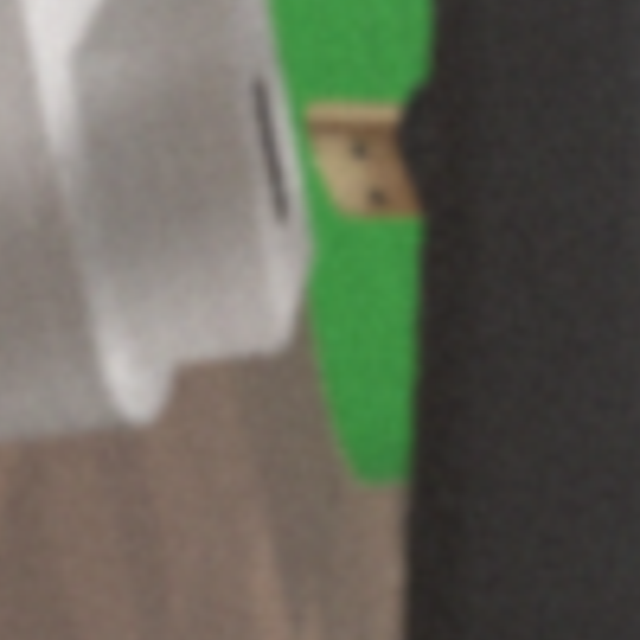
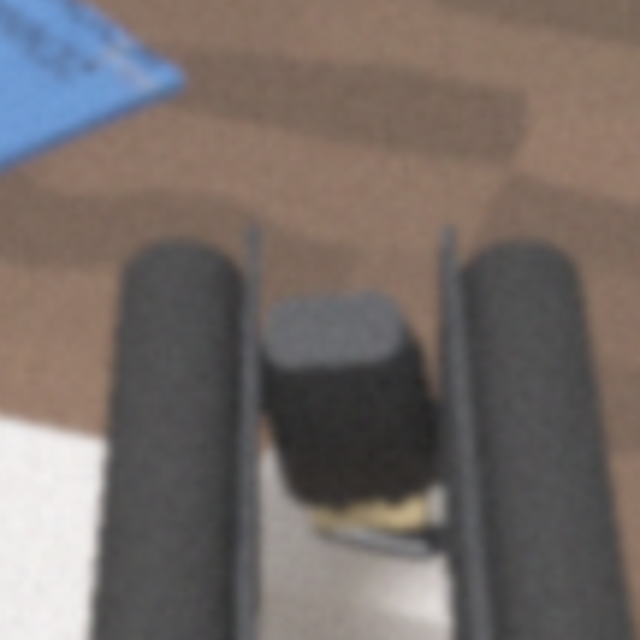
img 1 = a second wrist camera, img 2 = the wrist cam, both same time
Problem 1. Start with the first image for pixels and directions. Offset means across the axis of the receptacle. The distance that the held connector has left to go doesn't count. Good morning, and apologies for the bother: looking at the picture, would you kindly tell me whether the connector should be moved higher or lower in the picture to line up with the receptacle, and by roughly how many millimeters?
Higher, by 1.0 mm
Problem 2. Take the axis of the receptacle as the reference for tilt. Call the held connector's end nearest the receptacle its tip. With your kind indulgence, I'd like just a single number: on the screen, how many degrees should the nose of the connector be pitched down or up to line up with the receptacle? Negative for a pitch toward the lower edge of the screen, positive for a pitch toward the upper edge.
-8°
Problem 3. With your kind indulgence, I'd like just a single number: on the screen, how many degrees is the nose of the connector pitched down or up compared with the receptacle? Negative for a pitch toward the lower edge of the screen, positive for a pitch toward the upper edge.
+8°
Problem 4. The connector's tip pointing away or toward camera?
away
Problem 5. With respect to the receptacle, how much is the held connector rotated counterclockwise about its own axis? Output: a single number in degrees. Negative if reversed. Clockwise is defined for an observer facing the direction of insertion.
18
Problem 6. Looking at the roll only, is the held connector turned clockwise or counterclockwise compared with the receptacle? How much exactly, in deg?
counterclockwise, 18 degrees
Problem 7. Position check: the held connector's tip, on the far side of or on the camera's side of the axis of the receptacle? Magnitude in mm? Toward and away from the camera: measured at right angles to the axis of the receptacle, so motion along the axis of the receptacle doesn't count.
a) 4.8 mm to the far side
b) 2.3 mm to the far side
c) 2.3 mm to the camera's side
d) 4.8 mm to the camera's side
c
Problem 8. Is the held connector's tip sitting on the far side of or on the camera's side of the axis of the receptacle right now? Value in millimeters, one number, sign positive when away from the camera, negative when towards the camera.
-2.3
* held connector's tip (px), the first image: [328, 158]
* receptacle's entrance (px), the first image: [270, 149]
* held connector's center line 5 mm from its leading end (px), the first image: [400, 160]
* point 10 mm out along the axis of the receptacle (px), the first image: [430, 128]
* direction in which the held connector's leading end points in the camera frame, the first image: [-0.89, 0.05, 0.44]
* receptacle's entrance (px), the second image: [379, 530]
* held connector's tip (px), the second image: [371, 512]
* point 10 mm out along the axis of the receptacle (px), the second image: [382, 420]
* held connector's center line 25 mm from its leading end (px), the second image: [332, 330]
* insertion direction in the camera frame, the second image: [0.00, 0.86, 0.51]
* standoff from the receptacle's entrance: 3.9 mm
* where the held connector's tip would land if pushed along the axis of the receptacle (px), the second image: [370, 555]
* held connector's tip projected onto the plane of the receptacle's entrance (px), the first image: [265, 166]
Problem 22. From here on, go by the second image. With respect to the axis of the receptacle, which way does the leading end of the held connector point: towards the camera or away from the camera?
away
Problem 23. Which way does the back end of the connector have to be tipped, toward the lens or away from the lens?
Away from the lens
